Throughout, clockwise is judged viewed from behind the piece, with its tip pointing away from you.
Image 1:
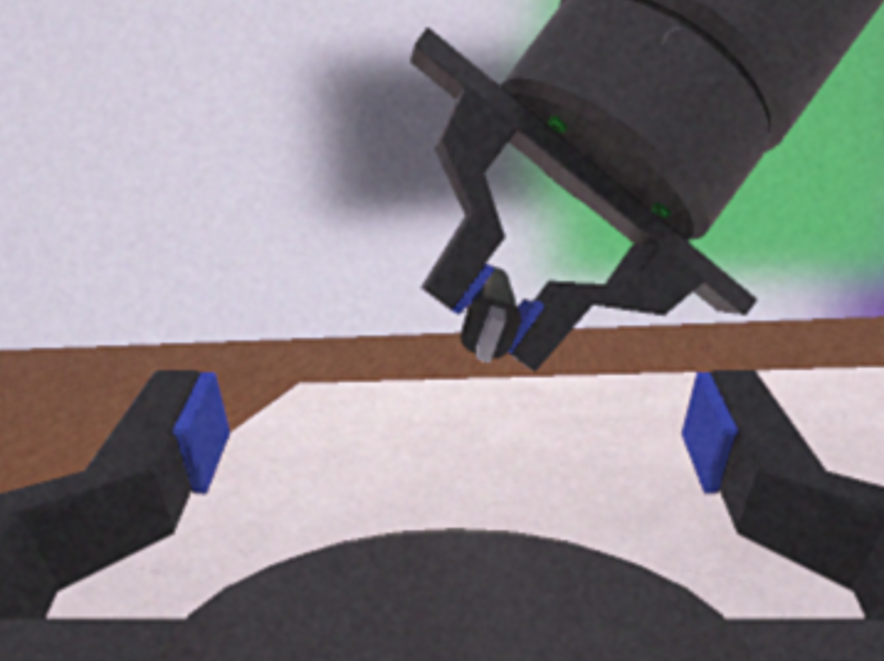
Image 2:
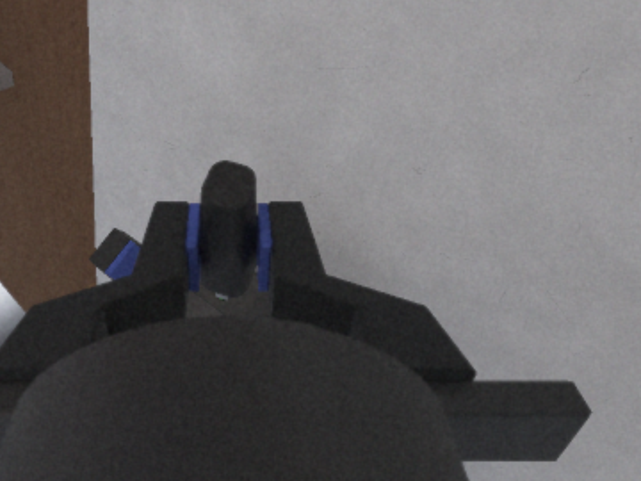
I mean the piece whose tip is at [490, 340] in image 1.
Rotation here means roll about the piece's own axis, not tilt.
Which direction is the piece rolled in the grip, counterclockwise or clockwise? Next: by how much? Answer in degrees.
clockwise, 20 degrees

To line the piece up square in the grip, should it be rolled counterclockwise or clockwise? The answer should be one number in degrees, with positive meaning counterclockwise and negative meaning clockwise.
20

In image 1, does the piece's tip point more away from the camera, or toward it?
toward
